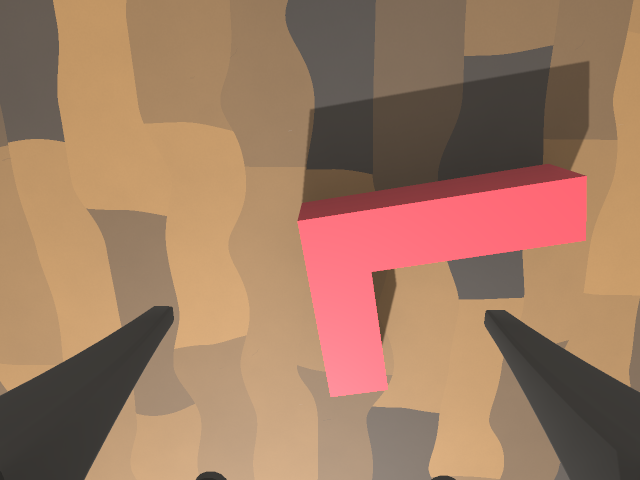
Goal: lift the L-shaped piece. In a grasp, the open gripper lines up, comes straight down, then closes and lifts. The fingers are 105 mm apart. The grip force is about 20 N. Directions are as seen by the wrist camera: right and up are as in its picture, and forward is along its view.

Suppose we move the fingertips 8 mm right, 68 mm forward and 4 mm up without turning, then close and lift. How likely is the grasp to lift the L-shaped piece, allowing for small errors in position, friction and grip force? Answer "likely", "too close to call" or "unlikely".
likely
